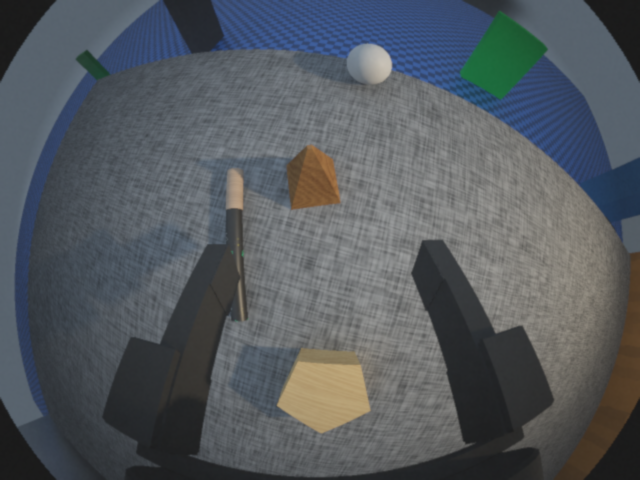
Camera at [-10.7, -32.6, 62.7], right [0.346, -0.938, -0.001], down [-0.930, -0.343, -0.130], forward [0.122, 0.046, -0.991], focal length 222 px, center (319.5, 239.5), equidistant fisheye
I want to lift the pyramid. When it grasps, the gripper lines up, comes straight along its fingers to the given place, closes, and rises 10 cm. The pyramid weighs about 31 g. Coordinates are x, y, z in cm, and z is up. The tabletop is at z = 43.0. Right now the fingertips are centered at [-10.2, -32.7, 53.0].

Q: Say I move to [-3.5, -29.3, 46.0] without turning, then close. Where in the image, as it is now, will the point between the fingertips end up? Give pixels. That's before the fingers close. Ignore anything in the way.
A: [313, 171]

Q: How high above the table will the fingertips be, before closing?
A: 3.0 cm

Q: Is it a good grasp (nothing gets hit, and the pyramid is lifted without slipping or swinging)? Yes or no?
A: Yes

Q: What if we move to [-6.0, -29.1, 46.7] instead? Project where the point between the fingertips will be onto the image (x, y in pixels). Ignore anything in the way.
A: [298, 194]

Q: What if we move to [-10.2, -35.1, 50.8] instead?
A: [366, 276]

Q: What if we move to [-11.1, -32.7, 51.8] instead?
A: [319, 278]

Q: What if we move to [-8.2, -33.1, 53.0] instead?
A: [350, 221]

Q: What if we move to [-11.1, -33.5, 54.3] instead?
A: [338, 288]

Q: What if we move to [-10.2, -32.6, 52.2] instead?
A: [324, 260]

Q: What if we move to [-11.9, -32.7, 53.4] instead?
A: [312, 298]

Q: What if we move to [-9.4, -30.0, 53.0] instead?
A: [277, 223]
